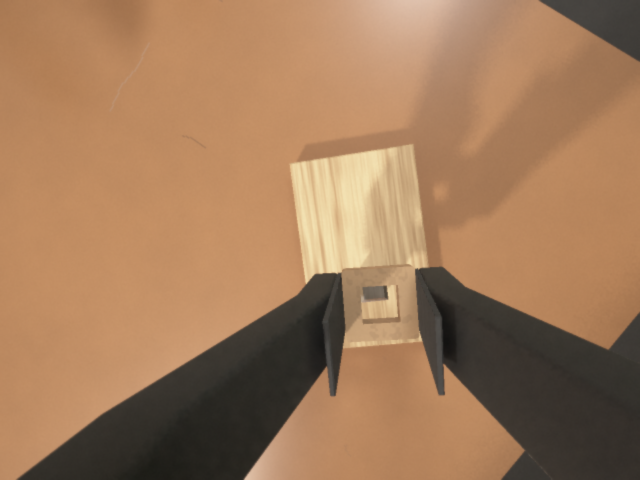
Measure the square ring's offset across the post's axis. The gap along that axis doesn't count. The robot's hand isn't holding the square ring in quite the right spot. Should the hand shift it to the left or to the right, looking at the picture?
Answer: It should shift it to the left.
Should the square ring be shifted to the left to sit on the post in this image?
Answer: Yes
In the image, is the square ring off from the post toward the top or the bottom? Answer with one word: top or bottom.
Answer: bottom
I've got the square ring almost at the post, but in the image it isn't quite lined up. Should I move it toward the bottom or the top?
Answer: top
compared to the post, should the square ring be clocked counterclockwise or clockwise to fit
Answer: counterclockwise
